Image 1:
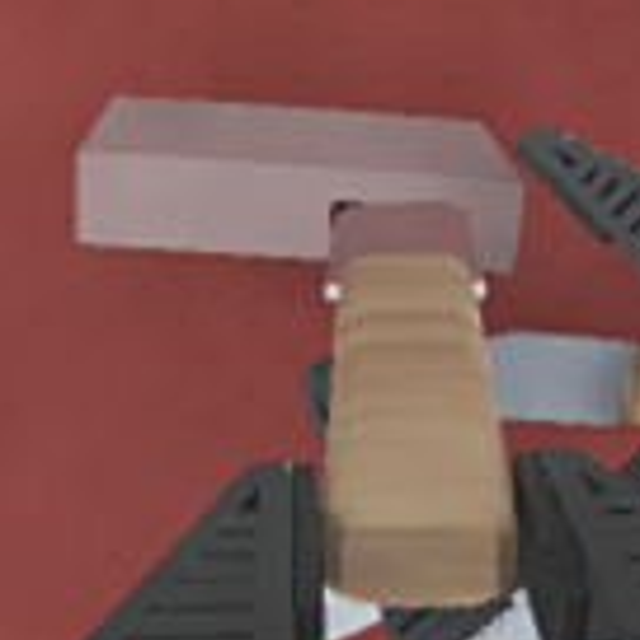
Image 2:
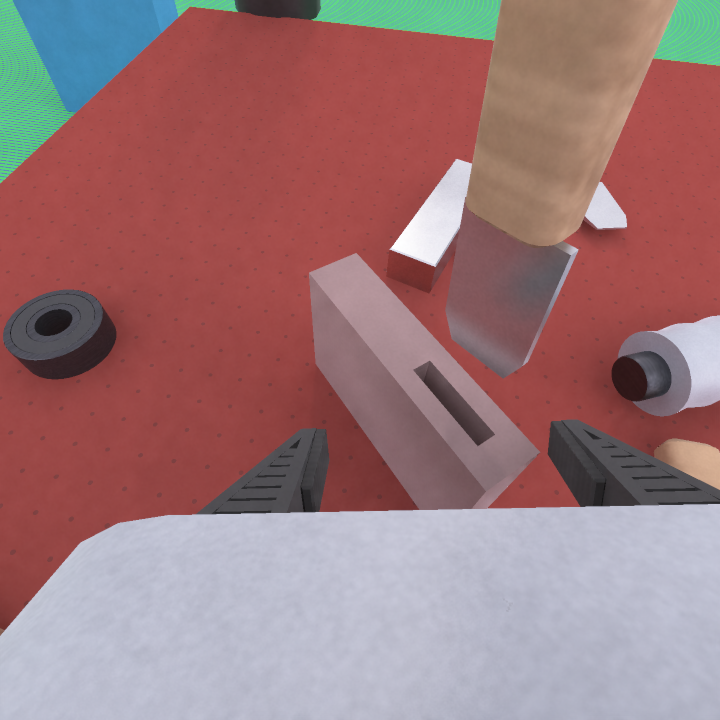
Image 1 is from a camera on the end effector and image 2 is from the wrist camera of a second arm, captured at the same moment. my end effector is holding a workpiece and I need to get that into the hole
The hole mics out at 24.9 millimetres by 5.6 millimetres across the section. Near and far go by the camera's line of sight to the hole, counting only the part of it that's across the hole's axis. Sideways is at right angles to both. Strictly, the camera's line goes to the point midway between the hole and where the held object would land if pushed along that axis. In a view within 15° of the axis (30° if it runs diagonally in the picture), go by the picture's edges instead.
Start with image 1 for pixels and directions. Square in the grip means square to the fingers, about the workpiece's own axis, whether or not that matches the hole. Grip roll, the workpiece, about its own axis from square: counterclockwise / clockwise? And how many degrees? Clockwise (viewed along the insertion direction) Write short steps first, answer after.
Across its tip, its midline runs from (352, 205) to (446, 204)
Square in the fingers, that would run from (352, 205) to (446, 204)
So it's rolled about 0°
Final answer: 0°
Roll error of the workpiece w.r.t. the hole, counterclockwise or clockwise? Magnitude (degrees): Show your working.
Across its tip, its midline runs from (352, 205) to (446, 204)
Matched to the hole, that would run from (353, 200) to (446, 209)
So it's rolled about 7° counterclockwise
Final answer: Counterclockwise, 7°
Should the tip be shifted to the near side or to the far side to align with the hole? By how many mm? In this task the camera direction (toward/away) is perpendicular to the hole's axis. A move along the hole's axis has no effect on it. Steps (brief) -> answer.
Image 1: tip at (399, 205), hole at (400, 220)
Image 2: tip at (477, 357), hole at (452, 400)
Let g be the gap along the axis, d the offset away from image 1's camera, and s the offset to the right in image 1
s ≈ 0.7 mm
In image 1 it looks -2.4 mm out along the axis: 0.32 g + 0.95 d = -2.4
In image 2 it looks 11.6 mm out along the axis: 0.54 g - 0.84 d - 0.09 s = 11.6
Solving: g = 11.6 mm, d = -6.4 mm
Final answer: Far side, 6.4 mm
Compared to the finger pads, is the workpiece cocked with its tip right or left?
Right
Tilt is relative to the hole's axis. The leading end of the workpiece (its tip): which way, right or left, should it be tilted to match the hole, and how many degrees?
Left, 5°
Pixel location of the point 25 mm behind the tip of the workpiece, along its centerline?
(403, 260)
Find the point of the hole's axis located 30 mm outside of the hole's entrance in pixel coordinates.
(420, 279)
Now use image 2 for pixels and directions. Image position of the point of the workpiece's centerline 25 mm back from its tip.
(502, 275)
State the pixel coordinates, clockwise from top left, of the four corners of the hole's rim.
(412, 369), (429, 360), (495, 434), (477, 446)
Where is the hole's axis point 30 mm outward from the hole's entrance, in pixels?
(485, 323)
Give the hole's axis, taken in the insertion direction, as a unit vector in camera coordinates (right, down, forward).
[-0.04, 0.57, 0.82]
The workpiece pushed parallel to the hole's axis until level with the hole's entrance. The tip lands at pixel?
(465, 383)
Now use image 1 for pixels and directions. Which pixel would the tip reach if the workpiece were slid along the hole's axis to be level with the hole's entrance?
(392, 185)
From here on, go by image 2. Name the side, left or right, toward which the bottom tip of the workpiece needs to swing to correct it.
left
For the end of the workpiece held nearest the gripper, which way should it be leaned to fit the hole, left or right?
right
